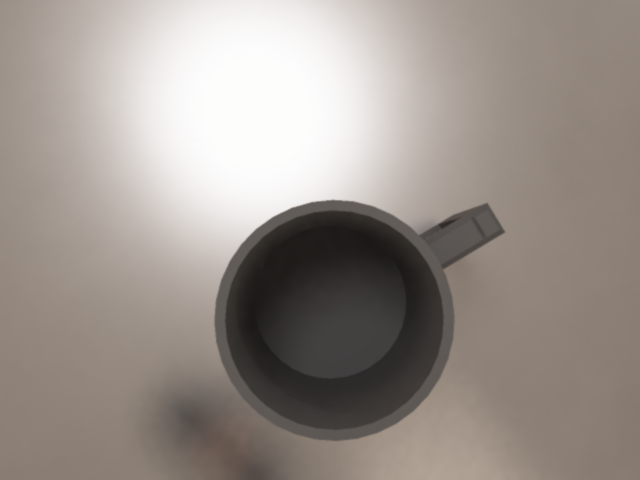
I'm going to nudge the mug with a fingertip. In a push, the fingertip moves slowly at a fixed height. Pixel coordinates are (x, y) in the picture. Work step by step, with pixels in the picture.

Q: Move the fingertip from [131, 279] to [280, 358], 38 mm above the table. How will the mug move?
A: Center of mass: [344, 299]
Looking along the push, its line passes 33 mm right of the center of mass.
Pushing on the right turns it counterclockwise.
Answer: It slides, and turns counterclockwise by about 25° (seen from above).
